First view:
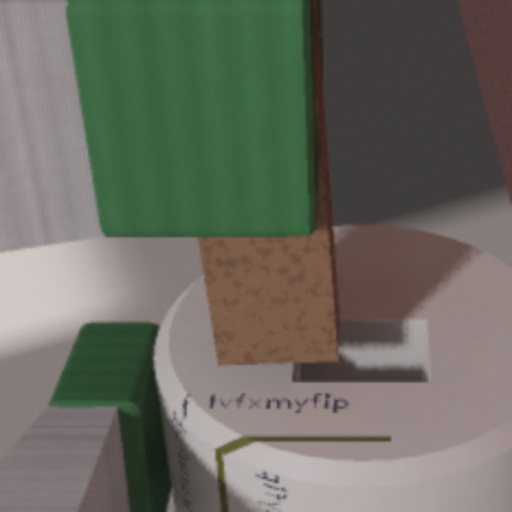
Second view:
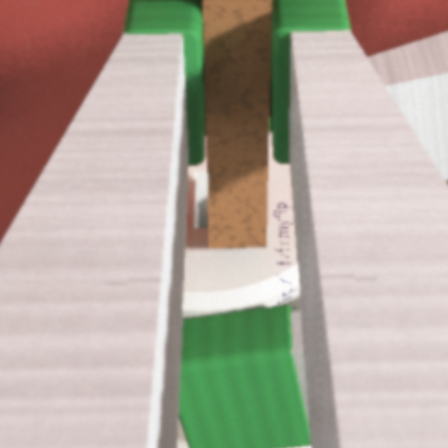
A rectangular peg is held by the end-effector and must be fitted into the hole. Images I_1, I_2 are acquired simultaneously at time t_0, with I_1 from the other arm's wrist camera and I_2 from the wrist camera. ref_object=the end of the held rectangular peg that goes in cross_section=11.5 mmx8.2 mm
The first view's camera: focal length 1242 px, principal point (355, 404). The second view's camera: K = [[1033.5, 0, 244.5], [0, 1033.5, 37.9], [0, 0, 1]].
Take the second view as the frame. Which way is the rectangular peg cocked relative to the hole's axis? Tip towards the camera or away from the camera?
away
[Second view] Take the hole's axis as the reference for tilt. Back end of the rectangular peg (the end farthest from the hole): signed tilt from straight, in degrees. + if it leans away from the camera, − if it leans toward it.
-3°
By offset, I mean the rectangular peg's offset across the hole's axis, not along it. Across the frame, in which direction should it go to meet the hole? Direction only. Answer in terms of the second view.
left
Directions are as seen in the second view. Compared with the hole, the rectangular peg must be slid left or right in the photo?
Left
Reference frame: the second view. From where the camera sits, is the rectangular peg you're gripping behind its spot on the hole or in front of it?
In front
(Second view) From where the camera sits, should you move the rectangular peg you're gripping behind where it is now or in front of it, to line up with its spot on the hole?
Behind
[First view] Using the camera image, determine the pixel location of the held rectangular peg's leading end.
(280, 336)
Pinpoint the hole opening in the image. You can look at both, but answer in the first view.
(361, 349)
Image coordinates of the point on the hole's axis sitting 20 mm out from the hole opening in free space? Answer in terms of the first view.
(361, 174)
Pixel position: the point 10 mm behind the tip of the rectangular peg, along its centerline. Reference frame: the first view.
(270, 252)
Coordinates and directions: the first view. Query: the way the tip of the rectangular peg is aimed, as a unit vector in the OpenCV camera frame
[0.05, 0.75, 0.66]
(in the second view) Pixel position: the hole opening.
(227, 198)
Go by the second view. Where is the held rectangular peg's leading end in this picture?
(237, 219)
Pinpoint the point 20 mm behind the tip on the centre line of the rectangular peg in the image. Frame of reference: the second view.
(237, 111)
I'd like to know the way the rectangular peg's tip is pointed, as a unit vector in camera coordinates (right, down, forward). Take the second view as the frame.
[0.00, 0.83, 0.56]
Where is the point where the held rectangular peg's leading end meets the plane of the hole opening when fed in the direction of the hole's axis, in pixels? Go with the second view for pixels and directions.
(237, 233)
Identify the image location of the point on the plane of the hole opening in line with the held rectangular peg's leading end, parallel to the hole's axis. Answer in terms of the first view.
(281, 359)
